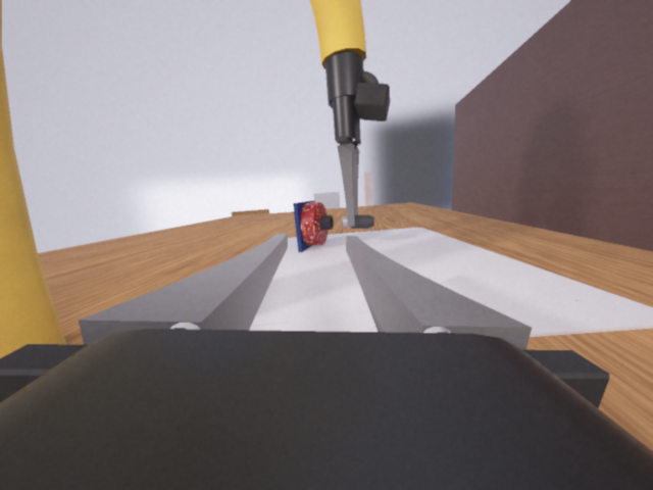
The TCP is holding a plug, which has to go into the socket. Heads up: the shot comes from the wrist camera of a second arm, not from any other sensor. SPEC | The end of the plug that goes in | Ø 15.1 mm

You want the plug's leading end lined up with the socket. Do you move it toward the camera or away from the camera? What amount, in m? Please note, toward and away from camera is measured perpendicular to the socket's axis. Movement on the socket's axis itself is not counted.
Unclear from this view: probably between 0.017 m toward and 0.005 m away. I'd look again from closer, or from another side.
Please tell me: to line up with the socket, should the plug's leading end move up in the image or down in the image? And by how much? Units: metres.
0.000 m
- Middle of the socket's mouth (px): (331, 222)
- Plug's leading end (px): (342, 221)
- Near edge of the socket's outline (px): (330, 222)
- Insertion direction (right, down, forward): [-0.95, 0.01, 0.31]
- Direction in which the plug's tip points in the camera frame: [-0.95, -0.02, 0.32]
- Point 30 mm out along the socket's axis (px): (352, 221)
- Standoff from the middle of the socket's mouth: 0.016 m
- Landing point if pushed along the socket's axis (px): (331, 222)
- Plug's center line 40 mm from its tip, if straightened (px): (370, 220)
